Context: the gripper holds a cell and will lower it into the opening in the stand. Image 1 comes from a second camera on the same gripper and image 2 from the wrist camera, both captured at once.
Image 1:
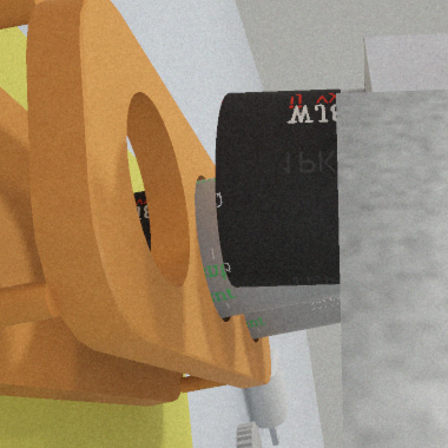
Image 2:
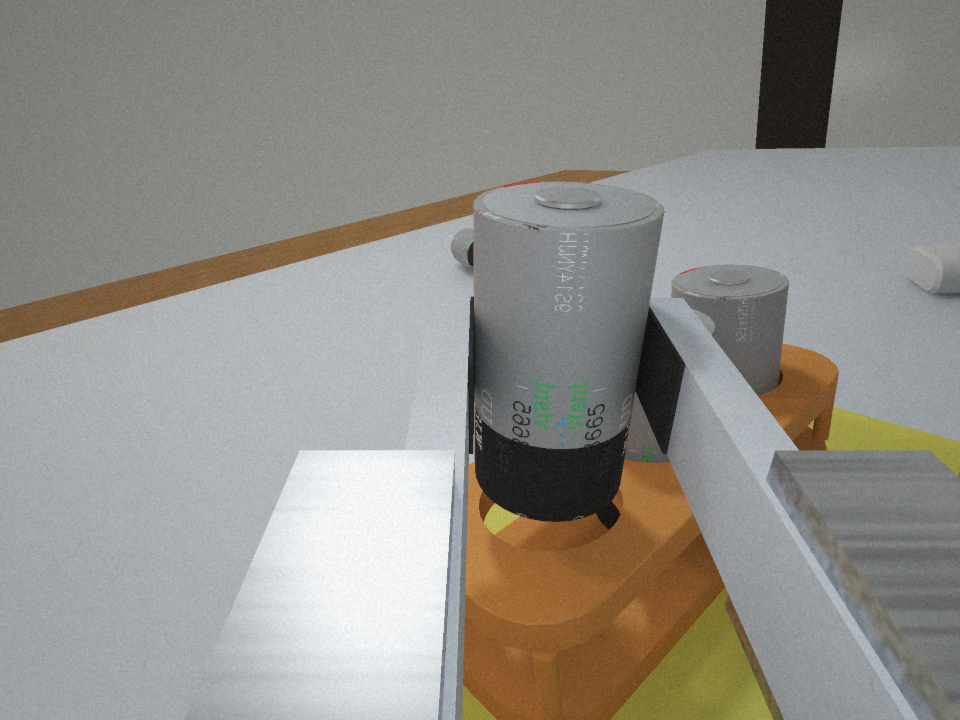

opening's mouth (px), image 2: [549, 499]
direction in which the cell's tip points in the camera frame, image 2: [0.00, 0.87, 0.50]

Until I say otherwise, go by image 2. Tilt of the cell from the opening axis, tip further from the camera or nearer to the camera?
further

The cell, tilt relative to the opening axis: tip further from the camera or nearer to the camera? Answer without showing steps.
further
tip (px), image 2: [546, 469]
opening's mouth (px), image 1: [162, 190]

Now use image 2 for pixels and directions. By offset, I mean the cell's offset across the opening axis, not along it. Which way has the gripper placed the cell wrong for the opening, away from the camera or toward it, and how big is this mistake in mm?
Toward the camera, 5.6 mm.

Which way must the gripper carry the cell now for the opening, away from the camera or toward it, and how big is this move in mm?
Away from the camera, 5.6 mm.
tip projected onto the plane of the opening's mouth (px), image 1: [157, 204]
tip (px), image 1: [232, 190]
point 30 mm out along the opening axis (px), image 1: [327, 159]
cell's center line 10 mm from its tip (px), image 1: [290, 188]
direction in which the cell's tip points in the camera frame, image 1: [-1.00, 0.03, 0.02]

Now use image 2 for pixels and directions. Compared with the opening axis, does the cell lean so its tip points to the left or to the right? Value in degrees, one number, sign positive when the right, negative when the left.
-7

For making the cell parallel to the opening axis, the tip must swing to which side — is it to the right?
yes
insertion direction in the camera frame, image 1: [-0.98, 0.18, 0.01]
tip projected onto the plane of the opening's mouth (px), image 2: [551, 514]
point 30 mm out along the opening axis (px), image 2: [539, 392]

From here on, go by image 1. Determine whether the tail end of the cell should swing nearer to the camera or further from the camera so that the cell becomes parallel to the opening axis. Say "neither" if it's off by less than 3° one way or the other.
neither

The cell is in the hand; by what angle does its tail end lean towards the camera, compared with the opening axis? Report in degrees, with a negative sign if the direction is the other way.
1
